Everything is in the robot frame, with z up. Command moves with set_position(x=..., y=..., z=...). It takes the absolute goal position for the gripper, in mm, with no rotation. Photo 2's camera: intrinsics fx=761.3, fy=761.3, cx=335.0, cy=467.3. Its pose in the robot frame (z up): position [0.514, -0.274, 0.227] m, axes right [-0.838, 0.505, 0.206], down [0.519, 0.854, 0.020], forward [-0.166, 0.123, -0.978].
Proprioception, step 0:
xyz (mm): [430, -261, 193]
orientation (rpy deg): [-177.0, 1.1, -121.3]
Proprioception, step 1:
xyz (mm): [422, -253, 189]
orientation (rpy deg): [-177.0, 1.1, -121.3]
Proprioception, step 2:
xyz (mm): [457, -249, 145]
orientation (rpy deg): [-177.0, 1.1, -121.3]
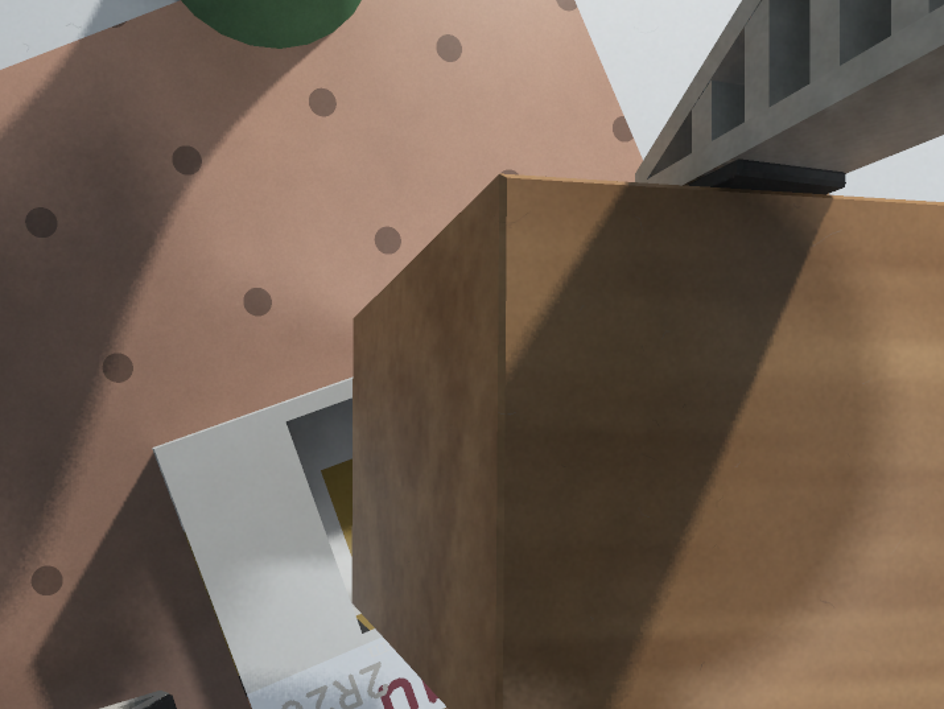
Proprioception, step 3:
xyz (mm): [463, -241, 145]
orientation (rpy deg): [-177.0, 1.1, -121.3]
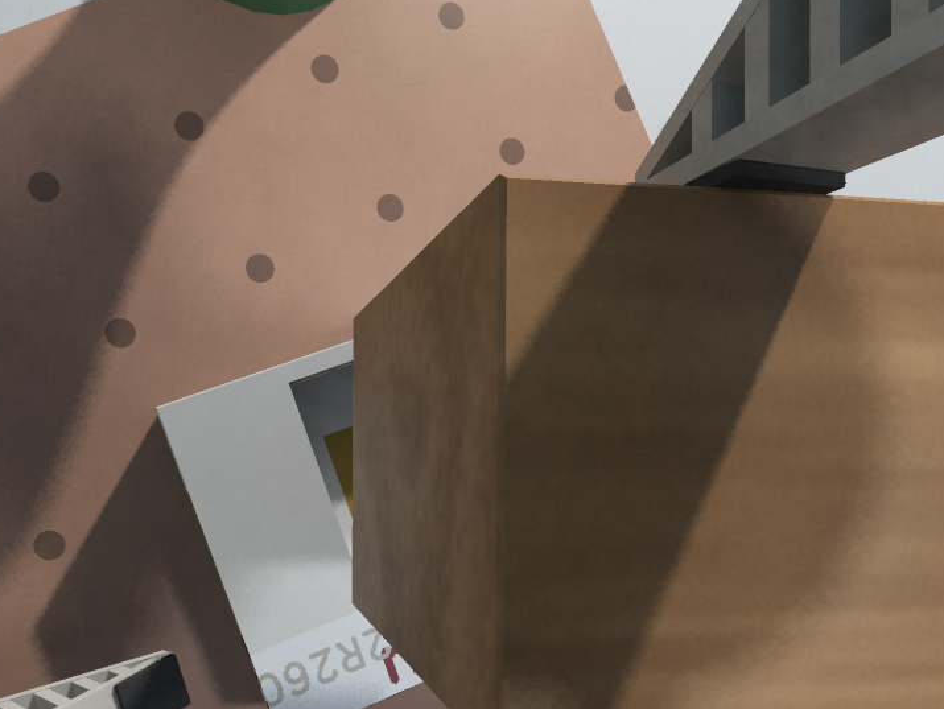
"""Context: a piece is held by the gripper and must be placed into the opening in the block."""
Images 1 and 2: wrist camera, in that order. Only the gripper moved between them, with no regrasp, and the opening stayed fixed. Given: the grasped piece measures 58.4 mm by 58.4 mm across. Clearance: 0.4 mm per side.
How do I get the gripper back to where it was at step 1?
set_position(x=422, y=-253, z=189)
